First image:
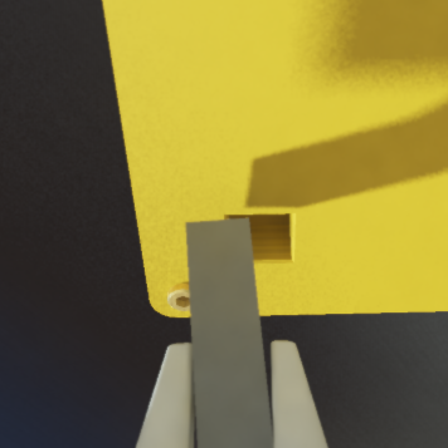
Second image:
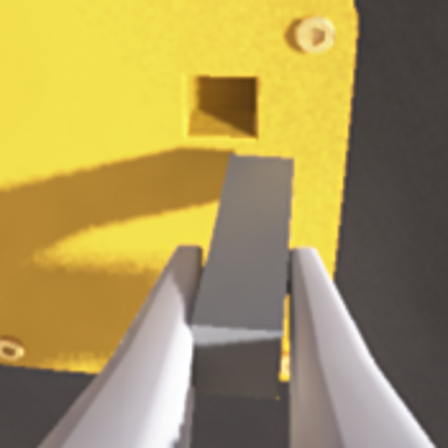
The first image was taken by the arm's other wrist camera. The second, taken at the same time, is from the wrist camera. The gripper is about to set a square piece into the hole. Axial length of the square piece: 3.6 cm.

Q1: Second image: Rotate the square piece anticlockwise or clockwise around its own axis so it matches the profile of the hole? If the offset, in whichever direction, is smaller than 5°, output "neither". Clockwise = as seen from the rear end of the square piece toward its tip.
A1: neither
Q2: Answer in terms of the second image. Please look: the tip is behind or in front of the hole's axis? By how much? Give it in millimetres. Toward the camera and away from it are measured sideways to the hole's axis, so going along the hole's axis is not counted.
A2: 7 mm behind
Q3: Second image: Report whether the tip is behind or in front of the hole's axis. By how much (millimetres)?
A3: 7 mm behind
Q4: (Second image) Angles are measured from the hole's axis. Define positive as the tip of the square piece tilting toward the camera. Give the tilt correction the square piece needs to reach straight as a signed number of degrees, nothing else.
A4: 7
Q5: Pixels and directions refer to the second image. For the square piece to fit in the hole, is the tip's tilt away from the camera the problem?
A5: Yes
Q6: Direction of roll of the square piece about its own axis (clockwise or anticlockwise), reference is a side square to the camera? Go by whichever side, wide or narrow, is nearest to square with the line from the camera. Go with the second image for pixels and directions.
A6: Anticlockwise
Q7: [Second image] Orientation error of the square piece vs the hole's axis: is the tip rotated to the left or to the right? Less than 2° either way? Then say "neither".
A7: Right
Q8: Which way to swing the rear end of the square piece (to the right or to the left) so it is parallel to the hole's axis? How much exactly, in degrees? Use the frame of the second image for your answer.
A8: 4° right
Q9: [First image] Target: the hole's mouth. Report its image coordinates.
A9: (260, 239)
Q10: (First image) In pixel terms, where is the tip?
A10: (218, 238)
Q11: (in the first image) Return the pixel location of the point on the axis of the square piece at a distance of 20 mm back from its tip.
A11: (228, 365)
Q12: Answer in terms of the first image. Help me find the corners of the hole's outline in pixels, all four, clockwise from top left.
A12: (226, 216), (292, 215), (291, 261), (229, 262)
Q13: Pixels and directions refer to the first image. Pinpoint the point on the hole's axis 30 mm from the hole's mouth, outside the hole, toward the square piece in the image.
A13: (265, 408)
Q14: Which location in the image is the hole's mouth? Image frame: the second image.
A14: (220, 108)
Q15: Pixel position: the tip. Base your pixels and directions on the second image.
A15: (261, 183)
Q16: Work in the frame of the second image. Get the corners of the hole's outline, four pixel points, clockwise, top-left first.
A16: (185, 76), (256, 78), (255, 139), (186, 137)
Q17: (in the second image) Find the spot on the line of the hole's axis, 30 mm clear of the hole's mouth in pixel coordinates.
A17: (208, 252)
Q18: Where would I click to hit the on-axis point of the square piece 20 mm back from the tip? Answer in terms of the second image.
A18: (249, 268)
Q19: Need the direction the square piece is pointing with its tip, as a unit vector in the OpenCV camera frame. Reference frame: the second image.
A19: [0.09, -0.34, 0.93]
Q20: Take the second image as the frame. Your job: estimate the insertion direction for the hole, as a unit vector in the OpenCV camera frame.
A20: [0.03, -0.46, 0.89]
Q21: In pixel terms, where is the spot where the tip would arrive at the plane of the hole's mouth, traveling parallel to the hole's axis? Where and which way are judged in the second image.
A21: (261, 154)
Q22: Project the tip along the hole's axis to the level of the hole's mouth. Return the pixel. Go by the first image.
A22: (219, 203)
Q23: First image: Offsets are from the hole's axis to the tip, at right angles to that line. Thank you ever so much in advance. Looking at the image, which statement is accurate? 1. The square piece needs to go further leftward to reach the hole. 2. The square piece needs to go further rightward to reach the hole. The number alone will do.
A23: 2
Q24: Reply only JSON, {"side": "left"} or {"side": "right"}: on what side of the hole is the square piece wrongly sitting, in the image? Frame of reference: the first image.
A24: {"side": "left"}
